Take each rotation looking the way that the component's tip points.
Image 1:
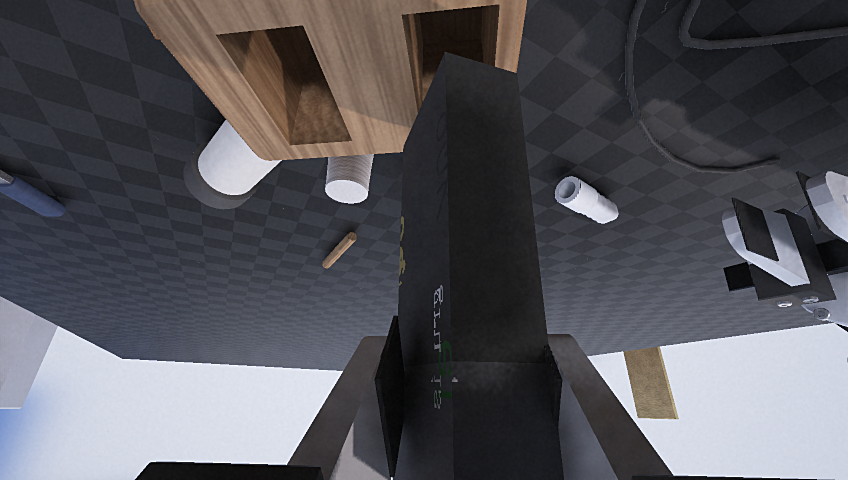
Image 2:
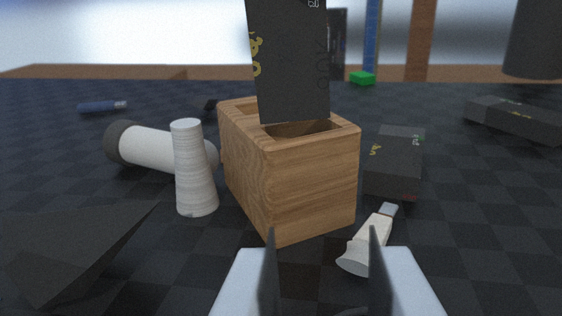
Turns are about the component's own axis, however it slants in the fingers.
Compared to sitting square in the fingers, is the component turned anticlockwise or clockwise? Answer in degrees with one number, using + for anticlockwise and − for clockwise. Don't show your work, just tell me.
-25
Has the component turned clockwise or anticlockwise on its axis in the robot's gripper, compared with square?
Clockwise
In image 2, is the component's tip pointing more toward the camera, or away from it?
Away
